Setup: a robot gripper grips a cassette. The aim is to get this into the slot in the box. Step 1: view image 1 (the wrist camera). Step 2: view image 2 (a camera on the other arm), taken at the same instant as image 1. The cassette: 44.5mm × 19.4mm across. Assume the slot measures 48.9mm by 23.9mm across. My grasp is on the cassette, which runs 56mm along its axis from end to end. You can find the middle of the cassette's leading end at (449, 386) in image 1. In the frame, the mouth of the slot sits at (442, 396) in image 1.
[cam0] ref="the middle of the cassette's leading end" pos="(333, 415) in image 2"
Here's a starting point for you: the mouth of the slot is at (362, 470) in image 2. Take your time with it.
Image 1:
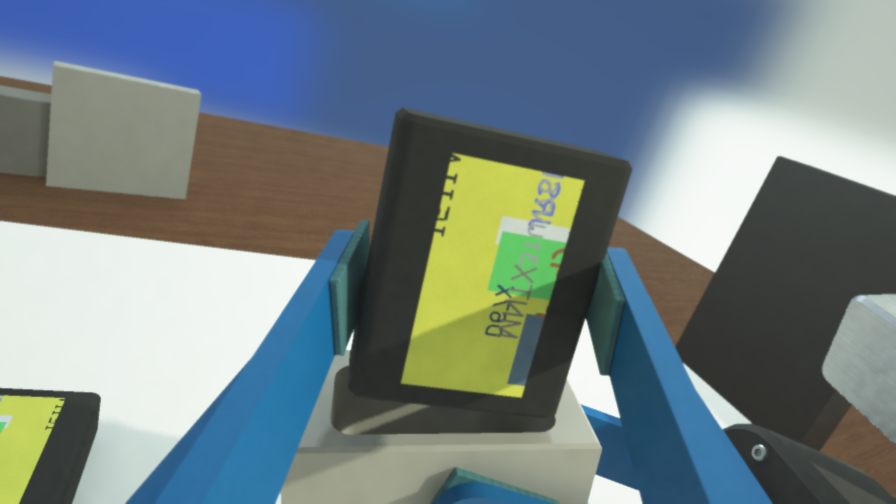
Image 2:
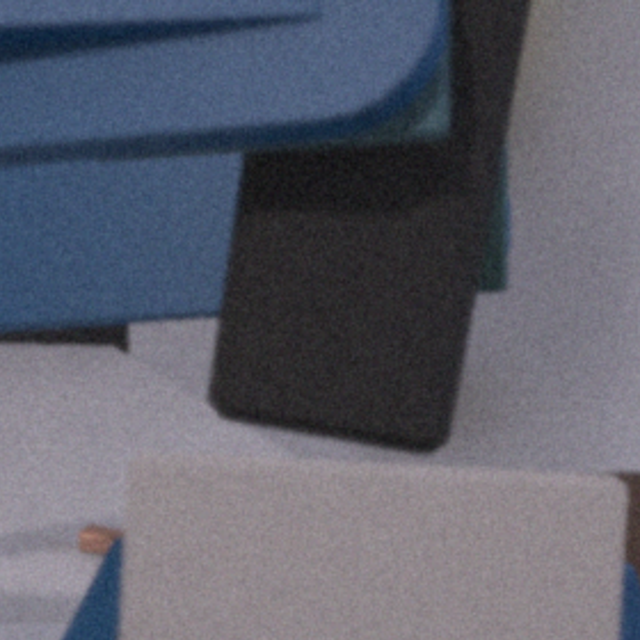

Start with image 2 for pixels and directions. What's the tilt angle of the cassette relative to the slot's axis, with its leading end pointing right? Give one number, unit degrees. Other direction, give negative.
-6.8
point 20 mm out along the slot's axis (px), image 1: (450, 320)
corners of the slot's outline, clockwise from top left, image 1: (336, 363), (533, 365), (561, 432), (328, 435)
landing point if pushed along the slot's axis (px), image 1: (447, 404)
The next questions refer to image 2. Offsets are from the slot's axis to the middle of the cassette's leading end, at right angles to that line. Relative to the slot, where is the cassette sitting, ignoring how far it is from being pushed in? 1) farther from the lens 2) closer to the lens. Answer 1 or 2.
2
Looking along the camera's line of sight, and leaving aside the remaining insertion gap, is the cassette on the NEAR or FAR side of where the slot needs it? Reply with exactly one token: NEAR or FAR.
NEAR
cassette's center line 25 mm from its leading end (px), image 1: (476, 280)
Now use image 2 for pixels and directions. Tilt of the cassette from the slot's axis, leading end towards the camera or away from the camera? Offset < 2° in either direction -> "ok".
away
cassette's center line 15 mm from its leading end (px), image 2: (360, 252)
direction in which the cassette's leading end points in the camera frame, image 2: [-0.17, 0.96, 0.20]
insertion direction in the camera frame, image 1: [-0.09, 0.91, 0.41]
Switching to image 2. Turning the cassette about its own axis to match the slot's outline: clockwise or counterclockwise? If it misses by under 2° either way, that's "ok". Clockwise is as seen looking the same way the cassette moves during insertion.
ok
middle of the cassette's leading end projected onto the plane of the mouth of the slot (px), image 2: (330, 468)
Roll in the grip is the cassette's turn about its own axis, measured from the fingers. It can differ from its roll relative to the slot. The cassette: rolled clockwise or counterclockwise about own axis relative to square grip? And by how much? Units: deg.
12.8° counterclockwise
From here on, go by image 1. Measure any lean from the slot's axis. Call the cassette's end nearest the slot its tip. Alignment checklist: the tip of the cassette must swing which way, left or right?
right
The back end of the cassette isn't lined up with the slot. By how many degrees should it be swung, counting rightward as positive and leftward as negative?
-6.9°
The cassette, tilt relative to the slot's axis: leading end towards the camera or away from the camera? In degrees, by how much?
8.4° towards
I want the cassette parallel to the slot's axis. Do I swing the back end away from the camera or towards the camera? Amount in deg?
8.4° towards
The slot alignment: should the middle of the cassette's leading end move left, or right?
left
